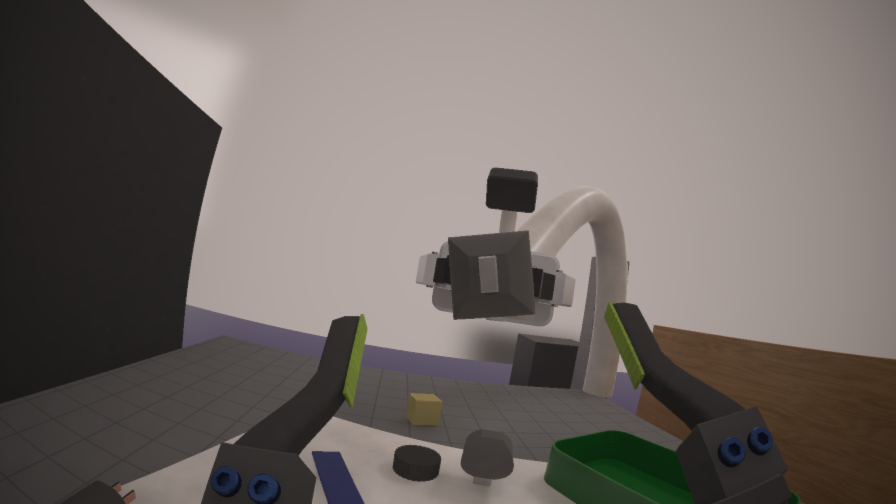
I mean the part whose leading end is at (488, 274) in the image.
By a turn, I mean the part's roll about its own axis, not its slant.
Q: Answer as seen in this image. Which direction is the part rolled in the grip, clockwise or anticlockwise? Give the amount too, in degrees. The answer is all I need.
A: Anticlockwise, 12.9 degrees

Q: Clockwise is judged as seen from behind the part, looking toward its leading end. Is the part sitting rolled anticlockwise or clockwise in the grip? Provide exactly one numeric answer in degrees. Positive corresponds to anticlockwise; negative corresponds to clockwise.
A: -12.9
